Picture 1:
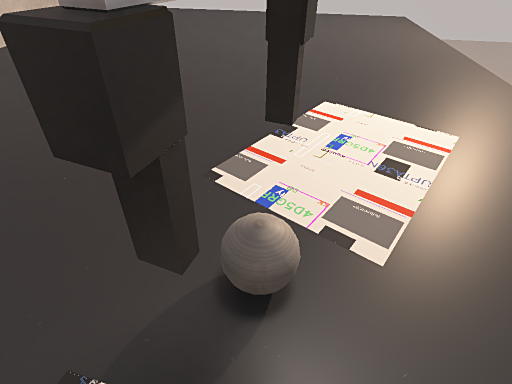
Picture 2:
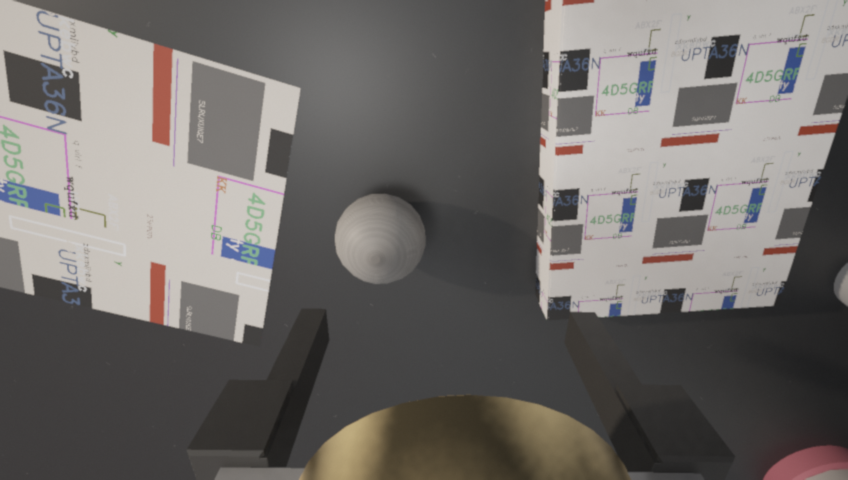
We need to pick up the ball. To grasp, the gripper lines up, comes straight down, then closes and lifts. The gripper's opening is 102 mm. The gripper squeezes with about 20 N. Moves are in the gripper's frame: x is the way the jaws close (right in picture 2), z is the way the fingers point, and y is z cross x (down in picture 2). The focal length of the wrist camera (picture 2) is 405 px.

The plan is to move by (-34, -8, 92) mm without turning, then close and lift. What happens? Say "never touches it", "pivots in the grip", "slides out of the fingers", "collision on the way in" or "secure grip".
secure grip

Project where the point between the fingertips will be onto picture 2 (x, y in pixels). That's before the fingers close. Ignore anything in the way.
(386, 224)

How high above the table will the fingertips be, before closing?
34 mm

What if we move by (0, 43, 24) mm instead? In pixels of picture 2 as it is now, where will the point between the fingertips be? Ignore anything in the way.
(442, 364)

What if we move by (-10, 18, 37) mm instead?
(424, 311)

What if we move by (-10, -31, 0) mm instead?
(425, 261)

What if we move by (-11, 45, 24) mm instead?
(422, 368)
